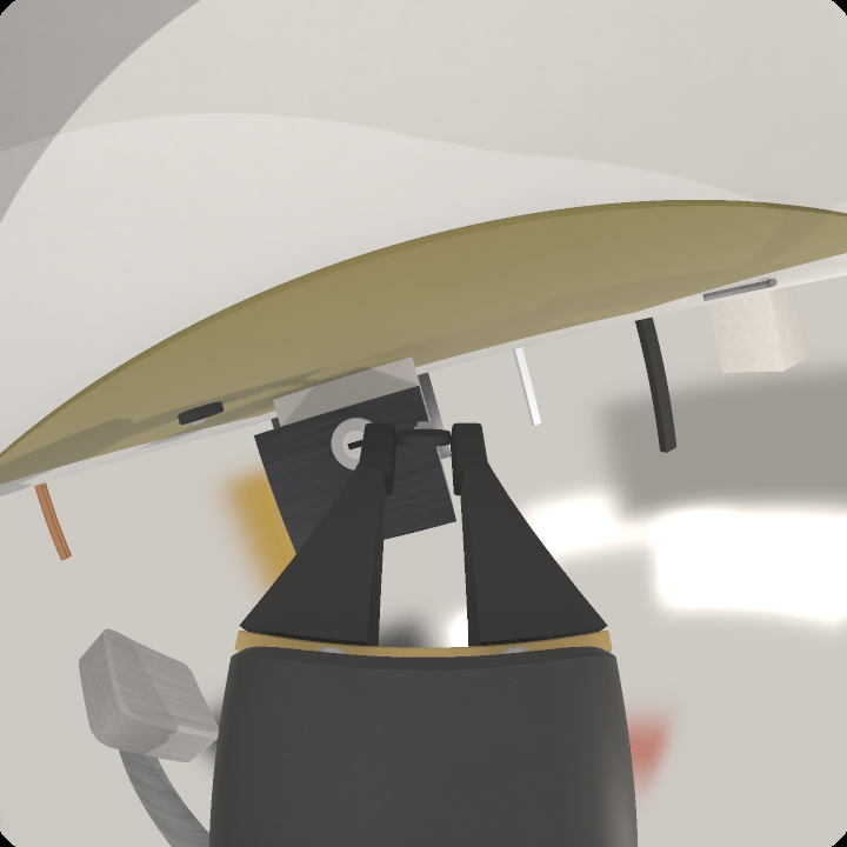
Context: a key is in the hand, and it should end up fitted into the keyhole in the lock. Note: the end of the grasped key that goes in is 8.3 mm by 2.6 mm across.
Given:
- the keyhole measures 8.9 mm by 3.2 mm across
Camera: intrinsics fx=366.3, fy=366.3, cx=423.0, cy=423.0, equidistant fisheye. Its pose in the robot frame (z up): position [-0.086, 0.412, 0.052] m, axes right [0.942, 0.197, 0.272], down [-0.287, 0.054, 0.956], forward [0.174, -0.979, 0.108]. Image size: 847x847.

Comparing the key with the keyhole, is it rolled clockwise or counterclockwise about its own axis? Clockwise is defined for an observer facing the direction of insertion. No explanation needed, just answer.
Clockwise
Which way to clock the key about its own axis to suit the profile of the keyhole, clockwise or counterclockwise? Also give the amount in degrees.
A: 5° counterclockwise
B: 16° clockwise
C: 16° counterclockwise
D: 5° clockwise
C
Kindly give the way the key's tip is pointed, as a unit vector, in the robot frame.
[0.21, -0.98, 0.00]
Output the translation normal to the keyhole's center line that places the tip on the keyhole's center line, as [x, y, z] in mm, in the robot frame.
[-33.7, -7.1, 0.9]
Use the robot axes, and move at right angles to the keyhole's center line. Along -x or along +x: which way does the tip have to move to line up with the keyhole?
-x
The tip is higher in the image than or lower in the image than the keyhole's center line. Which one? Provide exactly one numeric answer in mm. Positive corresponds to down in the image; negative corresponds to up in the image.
-10.2
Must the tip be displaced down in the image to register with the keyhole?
Yes
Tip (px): (423, 424)
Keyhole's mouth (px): (356, 444)
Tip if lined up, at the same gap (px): (356, 445)
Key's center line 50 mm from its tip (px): (423, 440)
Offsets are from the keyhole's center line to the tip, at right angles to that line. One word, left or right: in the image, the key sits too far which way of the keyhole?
right
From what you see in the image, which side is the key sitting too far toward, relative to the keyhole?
The right
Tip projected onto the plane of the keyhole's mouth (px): (423, 423)
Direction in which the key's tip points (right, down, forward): [0.00, -0.11, 0.99]
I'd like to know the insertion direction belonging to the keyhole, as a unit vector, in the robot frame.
[0.21, -0.98, 0.00]
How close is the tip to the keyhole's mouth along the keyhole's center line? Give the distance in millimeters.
Unclear when looking along the axis: roughly 0 to 11 mm. A side view would help.
